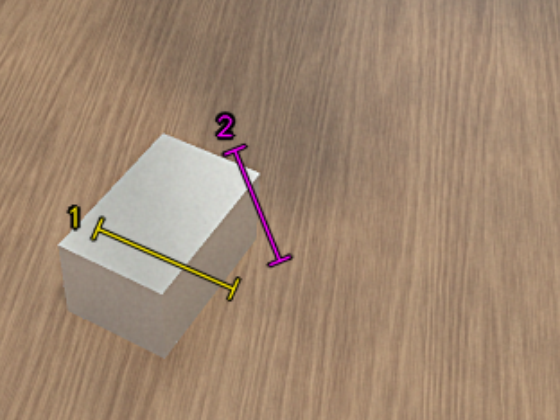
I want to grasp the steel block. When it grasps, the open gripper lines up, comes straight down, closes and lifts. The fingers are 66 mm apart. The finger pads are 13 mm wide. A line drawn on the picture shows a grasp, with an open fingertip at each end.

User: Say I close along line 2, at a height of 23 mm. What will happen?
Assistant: It slips out as the fingers close.
